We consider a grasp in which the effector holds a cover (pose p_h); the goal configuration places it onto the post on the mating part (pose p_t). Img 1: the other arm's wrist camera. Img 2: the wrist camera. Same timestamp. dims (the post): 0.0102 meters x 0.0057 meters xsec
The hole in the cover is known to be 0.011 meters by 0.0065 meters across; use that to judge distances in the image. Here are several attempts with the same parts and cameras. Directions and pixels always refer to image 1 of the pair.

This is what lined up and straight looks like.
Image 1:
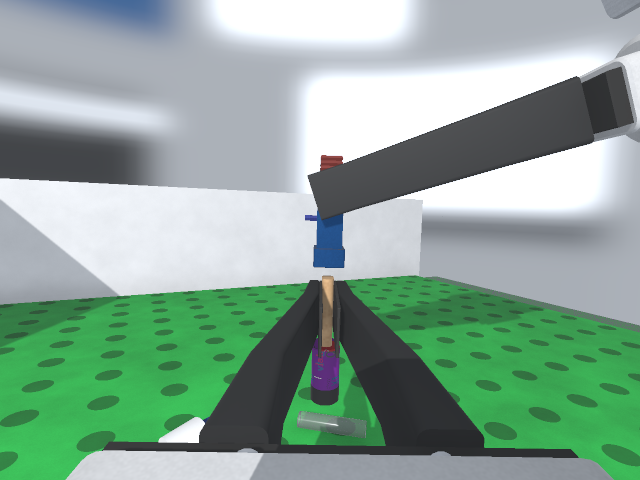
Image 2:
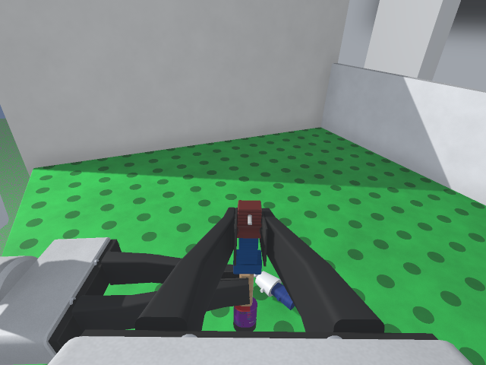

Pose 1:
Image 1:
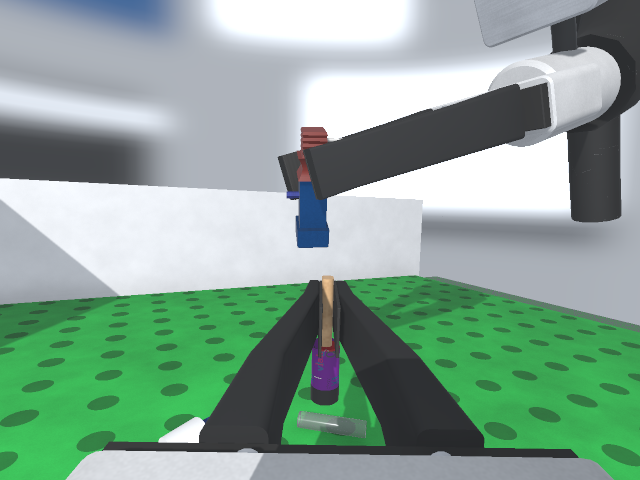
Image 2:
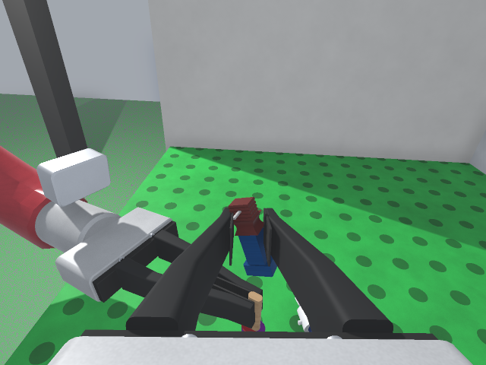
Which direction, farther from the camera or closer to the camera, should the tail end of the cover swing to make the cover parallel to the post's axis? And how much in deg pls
20.6° farther

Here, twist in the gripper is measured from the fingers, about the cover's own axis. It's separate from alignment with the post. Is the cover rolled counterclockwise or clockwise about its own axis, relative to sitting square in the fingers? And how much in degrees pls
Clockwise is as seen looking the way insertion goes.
24.9° clockwise

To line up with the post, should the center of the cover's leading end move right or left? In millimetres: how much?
8.5 mm right

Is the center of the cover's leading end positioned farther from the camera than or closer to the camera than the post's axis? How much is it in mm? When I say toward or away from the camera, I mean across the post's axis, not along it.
0.4 mm farther

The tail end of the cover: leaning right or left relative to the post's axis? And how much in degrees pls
0.2° right

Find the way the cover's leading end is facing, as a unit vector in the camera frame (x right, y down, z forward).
[-0.03, 0.90, 0.44]

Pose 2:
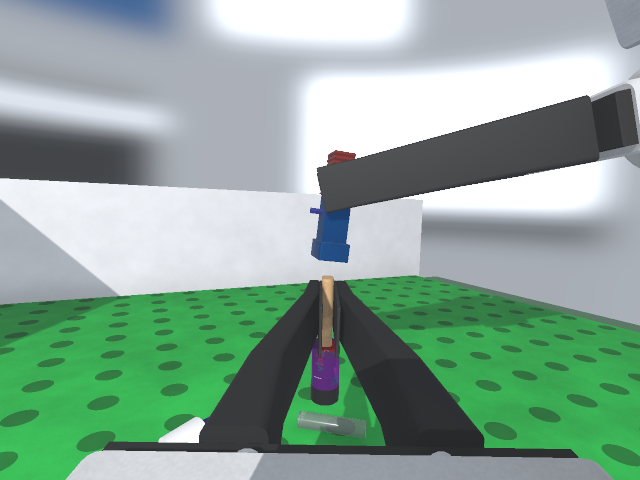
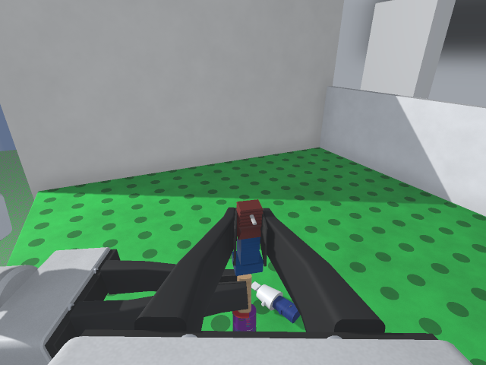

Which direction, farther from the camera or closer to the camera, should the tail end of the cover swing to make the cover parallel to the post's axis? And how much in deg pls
1.6° closer

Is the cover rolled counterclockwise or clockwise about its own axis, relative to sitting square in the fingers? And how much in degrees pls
12.6° counterclockwise

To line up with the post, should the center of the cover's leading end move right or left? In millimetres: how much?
0.1 mm left

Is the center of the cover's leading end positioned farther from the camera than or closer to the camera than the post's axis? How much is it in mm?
1.8 mm farther

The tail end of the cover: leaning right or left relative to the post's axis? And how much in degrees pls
5.3° right

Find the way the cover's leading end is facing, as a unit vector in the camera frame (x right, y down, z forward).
[-0.12, 0.99, 0.07]

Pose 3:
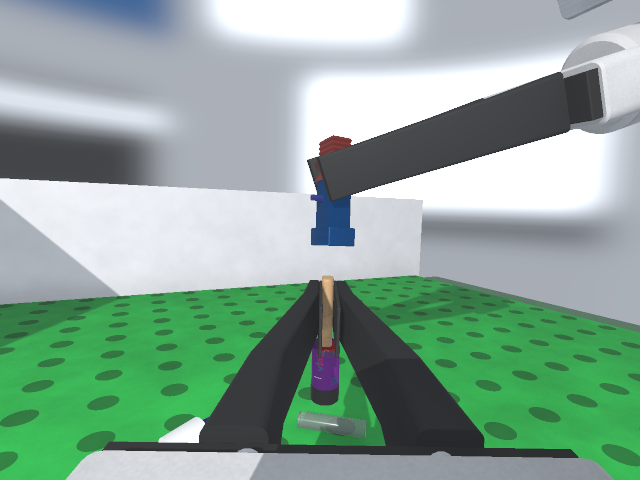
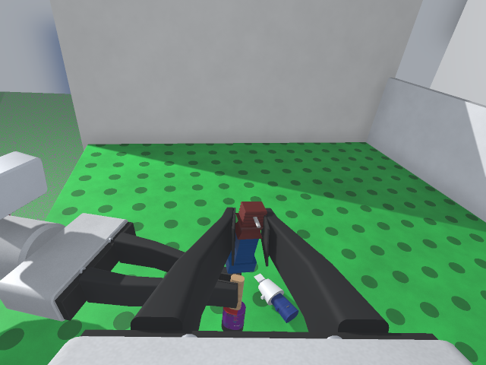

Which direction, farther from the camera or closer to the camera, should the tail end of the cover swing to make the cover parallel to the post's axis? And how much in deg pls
6.1° closer

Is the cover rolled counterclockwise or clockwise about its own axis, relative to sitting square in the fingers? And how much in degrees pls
14.5° counterclockwise

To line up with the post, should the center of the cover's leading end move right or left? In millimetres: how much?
1.6 mm left

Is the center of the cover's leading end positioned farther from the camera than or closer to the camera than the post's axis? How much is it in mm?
0.1 mm farther

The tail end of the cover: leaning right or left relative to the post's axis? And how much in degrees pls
0.0°

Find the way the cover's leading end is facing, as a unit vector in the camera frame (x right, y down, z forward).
[-0.03, 1.00, -0.01]

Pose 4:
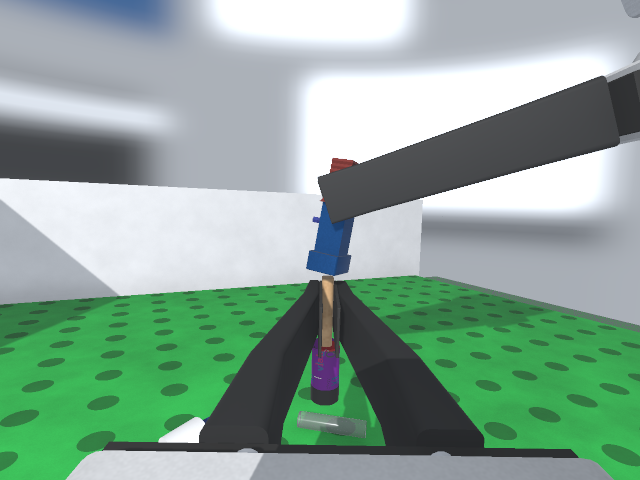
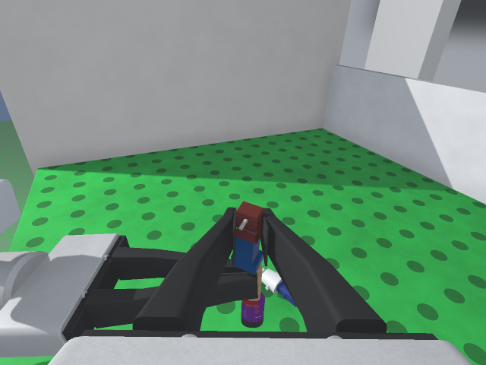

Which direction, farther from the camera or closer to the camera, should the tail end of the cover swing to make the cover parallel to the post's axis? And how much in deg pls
0.6° closer

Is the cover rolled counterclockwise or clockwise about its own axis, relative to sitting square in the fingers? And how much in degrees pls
24.8° clockwise

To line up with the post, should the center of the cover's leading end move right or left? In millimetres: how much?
0.2 mm right

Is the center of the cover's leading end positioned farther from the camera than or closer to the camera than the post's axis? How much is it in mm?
6.3 mm closer

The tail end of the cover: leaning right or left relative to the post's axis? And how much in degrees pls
8.7° right

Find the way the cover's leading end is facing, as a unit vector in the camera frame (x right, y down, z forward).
[-0.18, 0.98, 0.09]

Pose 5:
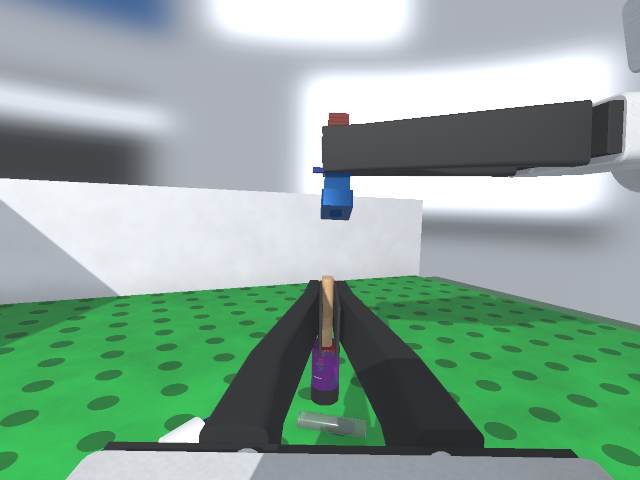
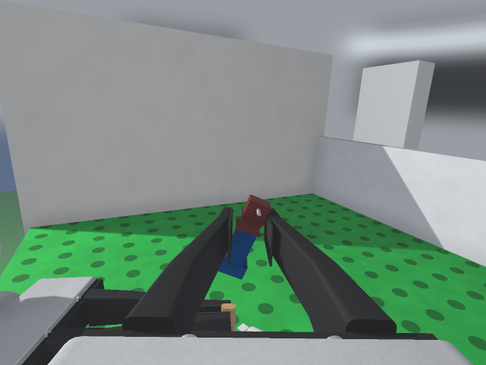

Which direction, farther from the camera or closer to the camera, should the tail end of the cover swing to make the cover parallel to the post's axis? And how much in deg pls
21.6° closer

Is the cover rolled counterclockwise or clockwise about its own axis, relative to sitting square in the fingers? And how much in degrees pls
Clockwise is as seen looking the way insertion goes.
0.1° clockwise

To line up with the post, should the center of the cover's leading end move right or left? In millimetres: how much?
3.0 mm left

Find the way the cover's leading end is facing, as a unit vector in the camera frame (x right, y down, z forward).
[-0.03, 0.96, -0.28]
